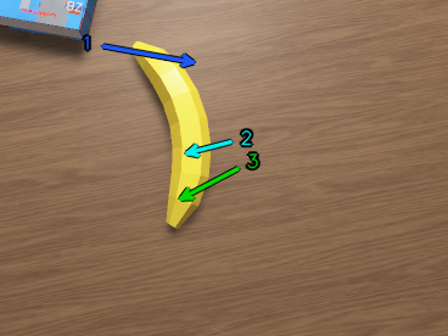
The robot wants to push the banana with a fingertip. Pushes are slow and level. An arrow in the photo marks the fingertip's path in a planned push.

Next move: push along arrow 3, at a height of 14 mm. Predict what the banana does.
It slides, and turns clockwise by about 15° (seen from above).
